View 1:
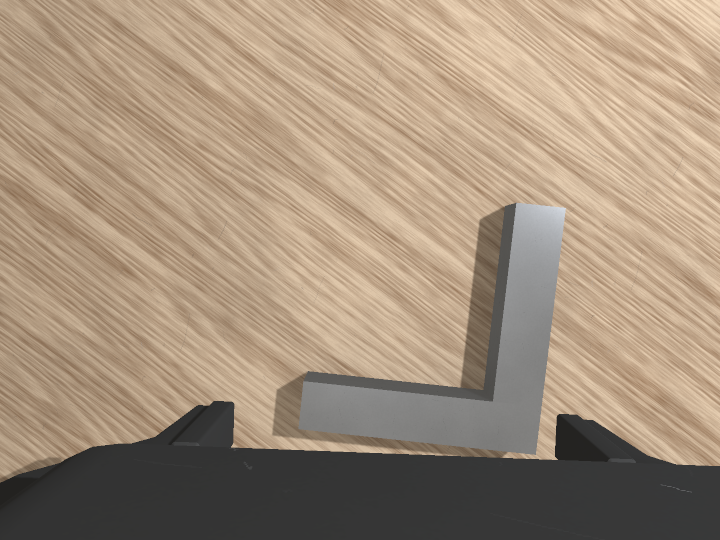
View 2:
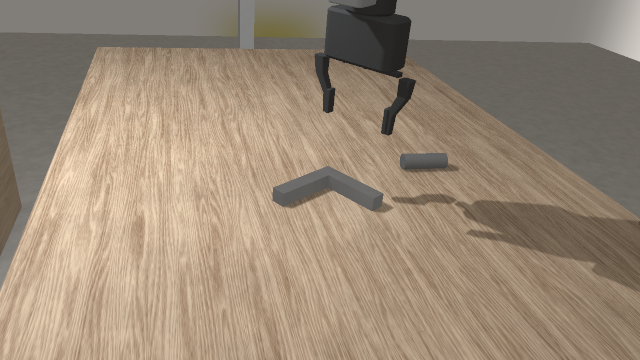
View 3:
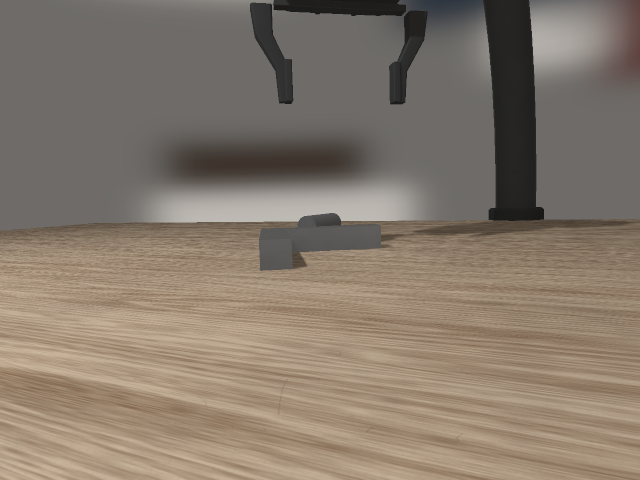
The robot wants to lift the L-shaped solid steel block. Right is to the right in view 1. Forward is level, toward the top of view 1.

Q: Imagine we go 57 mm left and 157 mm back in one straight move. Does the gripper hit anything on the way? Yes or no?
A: No
